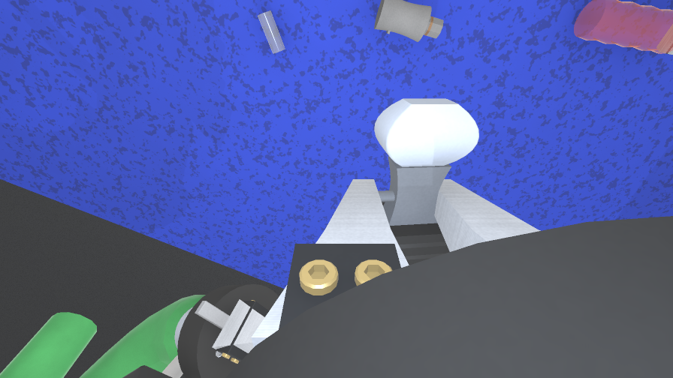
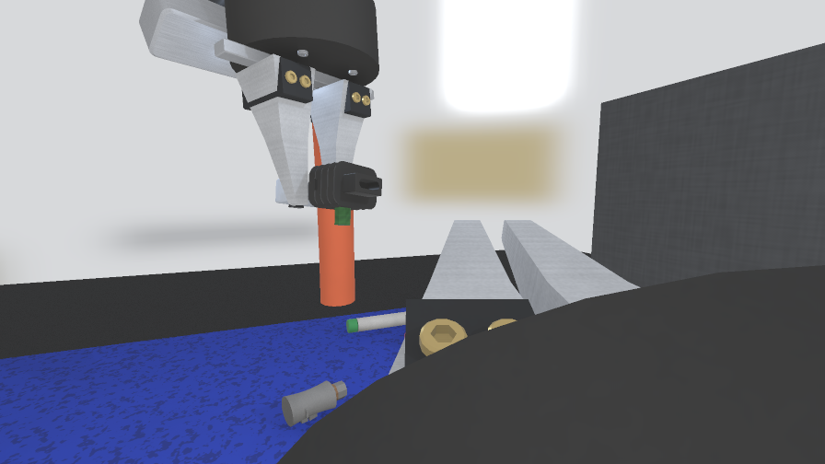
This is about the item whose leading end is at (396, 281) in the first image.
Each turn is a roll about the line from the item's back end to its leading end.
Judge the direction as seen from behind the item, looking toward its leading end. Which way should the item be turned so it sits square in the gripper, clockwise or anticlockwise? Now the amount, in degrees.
clockwise, 8°

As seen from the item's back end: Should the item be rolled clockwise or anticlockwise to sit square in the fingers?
clockwise

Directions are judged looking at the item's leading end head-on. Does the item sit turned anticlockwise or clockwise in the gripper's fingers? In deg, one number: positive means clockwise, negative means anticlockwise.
8
